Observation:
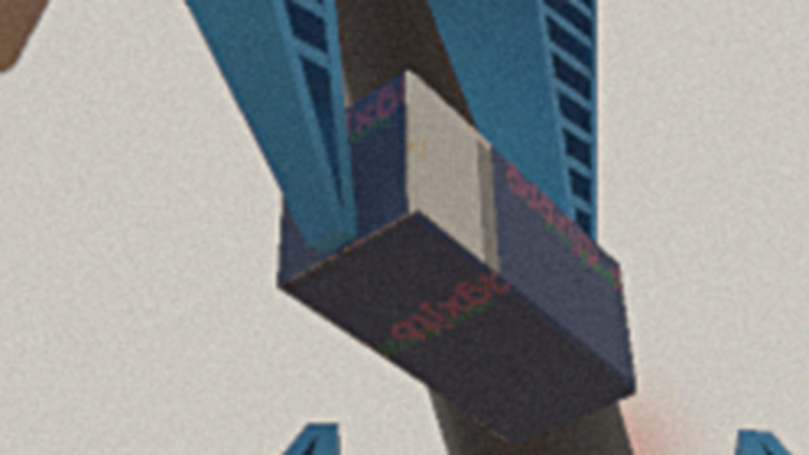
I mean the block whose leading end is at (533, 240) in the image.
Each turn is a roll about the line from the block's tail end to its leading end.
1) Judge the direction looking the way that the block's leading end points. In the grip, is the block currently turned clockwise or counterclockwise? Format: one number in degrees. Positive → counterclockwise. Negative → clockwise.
17

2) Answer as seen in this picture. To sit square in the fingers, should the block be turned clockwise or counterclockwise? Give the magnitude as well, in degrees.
counterclockwise, 17°

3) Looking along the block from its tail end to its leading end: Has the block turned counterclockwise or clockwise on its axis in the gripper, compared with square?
counterclockwise
